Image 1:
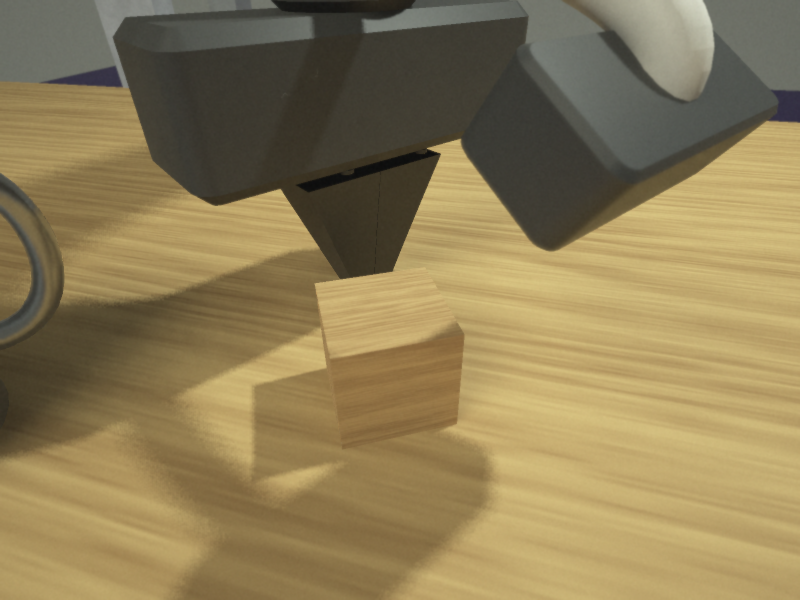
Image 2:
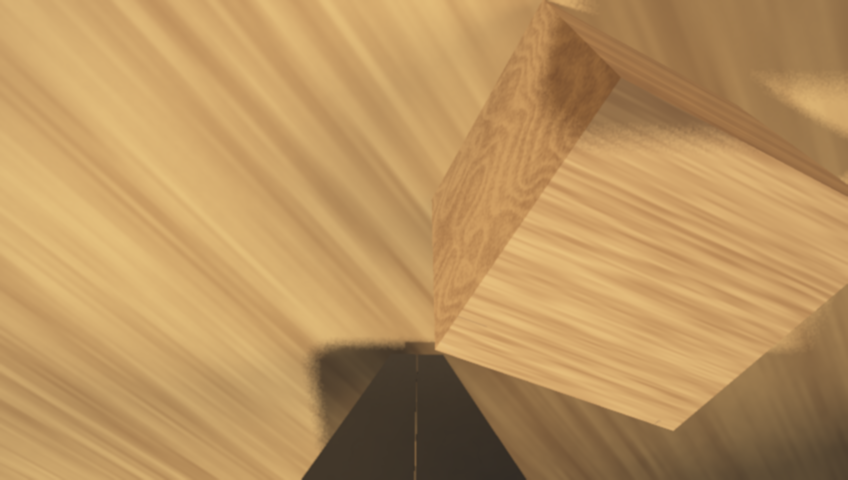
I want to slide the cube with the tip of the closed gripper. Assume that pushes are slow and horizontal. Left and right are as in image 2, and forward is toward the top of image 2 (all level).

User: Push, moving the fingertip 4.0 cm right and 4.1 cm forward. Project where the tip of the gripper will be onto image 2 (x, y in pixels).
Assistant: (620, 228)

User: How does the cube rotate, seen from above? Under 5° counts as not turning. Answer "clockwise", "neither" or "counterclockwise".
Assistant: counterclockwise
